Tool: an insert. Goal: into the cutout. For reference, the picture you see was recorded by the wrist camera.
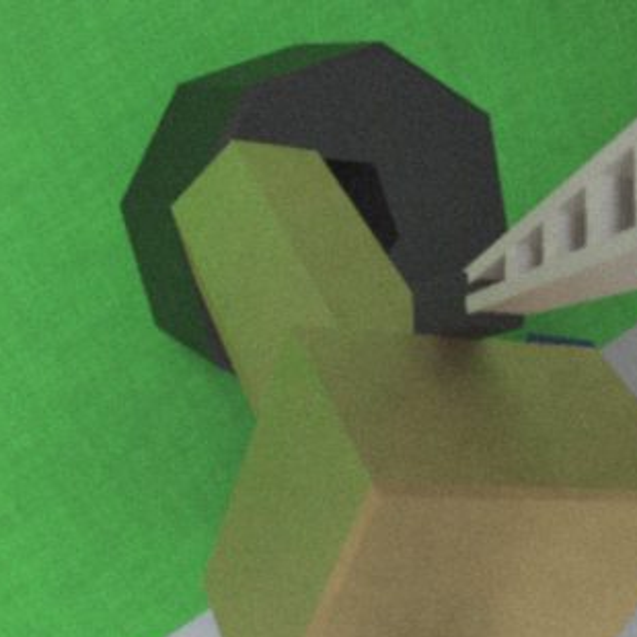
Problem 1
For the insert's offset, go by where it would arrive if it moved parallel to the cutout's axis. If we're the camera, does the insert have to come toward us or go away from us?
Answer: away from us

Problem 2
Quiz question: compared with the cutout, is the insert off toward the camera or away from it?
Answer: Toward it

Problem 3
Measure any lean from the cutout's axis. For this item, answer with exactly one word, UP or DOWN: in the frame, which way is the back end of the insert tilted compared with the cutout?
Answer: DOWN

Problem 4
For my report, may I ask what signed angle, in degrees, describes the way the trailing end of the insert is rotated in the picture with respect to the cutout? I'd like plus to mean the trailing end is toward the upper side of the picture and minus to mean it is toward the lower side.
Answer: -23°

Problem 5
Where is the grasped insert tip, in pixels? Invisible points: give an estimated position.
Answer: [253, 215]

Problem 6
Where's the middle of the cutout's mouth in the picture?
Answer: [327, 232]

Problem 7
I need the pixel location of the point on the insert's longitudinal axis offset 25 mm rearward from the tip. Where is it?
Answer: [294, 291]

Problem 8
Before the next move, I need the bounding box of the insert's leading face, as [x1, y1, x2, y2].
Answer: [174, 141, 330, 283]

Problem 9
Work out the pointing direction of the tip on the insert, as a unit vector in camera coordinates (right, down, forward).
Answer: [-0.22, -0.66, 0.72]

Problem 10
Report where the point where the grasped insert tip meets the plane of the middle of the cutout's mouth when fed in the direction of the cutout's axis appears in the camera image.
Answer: [229, 208]
